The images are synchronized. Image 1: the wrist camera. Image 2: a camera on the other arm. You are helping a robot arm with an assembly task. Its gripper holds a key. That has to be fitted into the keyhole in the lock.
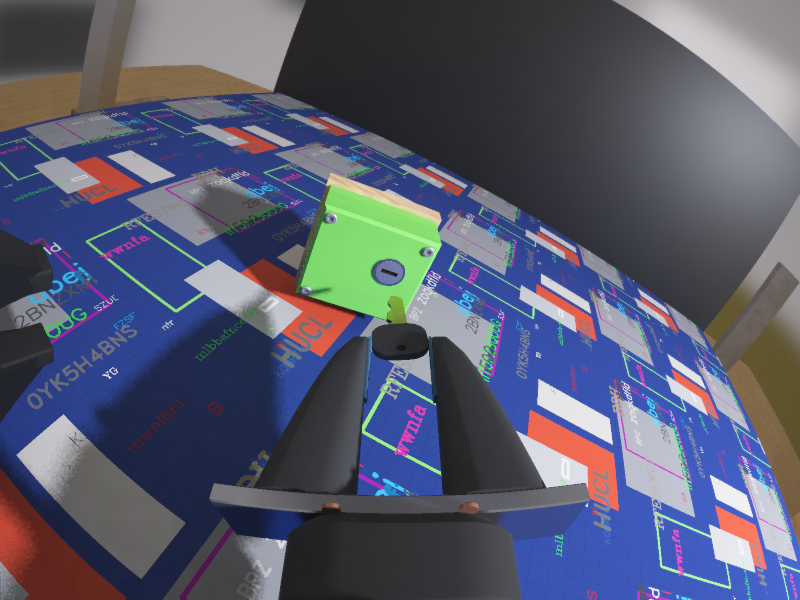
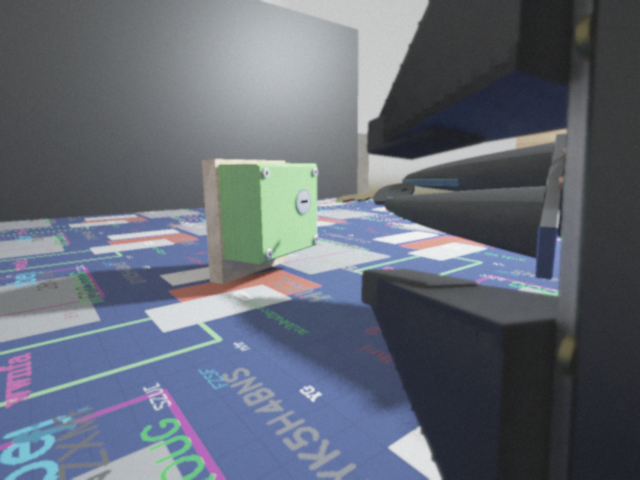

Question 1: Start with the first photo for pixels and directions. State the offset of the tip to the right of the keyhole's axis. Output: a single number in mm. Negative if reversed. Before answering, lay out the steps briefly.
Tip at (392, 297), keyhole at (389, 272)
Gap along the axis ≈ 24.1 mm
Pushed straight in, it lands at (391, 271)
Its miss has a component of 2.5 px to the right
Scale that way ≈ 1.84 px/mm
Offset = 2.5 / 1.84 = 1.4 mm
=> 1.4
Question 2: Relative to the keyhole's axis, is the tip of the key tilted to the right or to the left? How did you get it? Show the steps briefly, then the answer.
Tip at (392, 297)
50 mm back along its center line: (402, 357)
If it were straight, that would be at (395, 370)
The difference has a component of 7.0 px to the right
At about 2.54 px/mm, that's 7.0 / 2.54 = 2.8 mm
Its rear end leans asin(2.8 / 50) = 3° that way, so its tip points to the left
=> Left
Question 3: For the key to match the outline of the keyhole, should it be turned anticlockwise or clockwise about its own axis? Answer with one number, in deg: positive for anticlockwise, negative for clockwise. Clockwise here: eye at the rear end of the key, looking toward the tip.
-23
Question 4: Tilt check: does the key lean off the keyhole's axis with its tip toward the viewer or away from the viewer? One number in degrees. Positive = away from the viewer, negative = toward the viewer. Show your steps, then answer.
If it were straight, the key would be seen about 35° from end-on
It's seen about 28° from end-on
Its rear end leans 35 - 28 = 7° toward the viewer, so its tip points away from the viewer
=> 7
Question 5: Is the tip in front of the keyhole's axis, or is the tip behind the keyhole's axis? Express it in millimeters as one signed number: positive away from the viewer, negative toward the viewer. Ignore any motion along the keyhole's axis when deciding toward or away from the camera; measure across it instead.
-0.6
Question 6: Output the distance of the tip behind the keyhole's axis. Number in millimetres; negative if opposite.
-0.6
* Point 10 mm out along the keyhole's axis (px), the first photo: (389, 282)
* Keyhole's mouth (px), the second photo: (304, 201)
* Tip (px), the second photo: (336, 201)
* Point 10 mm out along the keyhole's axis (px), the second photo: (316, 202)
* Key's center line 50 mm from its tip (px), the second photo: (412, 191)
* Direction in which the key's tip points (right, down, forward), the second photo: [-0.85, 0.06, 0.53]
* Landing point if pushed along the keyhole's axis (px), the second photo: (304, 199)
